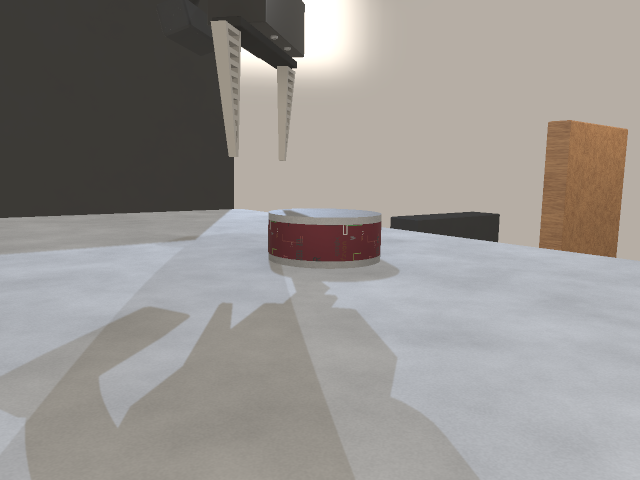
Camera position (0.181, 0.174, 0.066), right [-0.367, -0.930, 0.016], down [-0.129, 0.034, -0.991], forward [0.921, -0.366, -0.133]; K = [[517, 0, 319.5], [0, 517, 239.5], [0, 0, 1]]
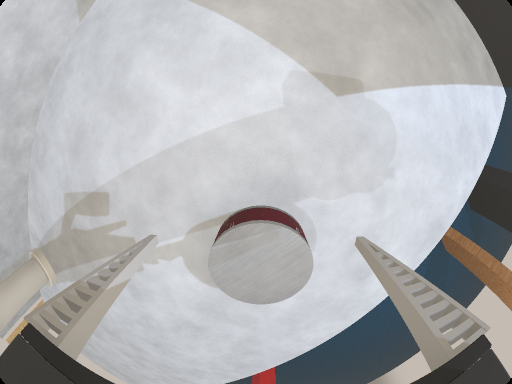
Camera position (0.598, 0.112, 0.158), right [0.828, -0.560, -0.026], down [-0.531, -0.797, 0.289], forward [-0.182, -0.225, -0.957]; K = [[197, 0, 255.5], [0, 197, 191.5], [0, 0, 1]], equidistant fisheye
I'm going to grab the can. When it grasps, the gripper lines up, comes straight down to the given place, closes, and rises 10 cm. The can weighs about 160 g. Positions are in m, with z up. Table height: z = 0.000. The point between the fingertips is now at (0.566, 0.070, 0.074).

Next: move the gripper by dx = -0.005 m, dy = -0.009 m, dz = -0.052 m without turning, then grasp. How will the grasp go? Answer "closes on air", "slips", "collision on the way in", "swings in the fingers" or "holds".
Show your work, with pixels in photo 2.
Open fingertips: (190, 218) and (326, 218)
Their height above the table: 0.022 m
Way in: clear.
The fingers overlap it by 0.013 m from their tips.
They meet a corner or a slope.
That's too steep for friction to hold.
Answer: slips

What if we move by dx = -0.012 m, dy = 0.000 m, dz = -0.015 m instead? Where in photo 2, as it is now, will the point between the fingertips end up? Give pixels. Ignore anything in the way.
(239, 239)

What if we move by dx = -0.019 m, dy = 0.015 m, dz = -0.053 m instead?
(225, 203)
